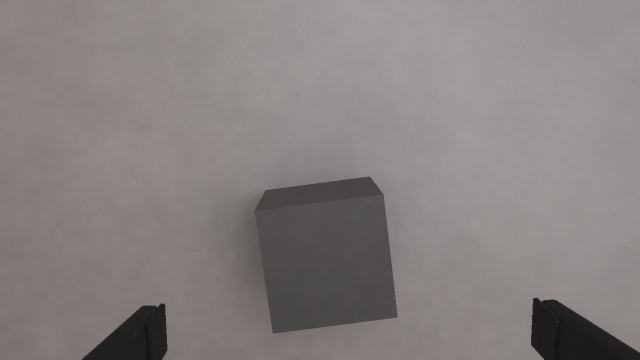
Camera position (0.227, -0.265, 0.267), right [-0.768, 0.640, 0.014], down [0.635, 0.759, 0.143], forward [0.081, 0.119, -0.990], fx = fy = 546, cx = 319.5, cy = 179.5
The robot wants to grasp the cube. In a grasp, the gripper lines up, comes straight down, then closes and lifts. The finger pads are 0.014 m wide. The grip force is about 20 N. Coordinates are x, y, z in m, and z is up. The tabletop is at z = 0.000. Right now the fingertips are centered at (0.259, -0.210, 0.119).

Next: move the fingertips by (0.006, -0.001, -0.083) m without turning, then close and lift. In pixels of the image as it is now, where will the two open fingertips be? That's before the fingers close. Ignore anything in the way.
(205, 255) and (443, 252)

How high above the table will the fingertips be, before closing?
0.037 m

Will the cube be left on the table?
No.
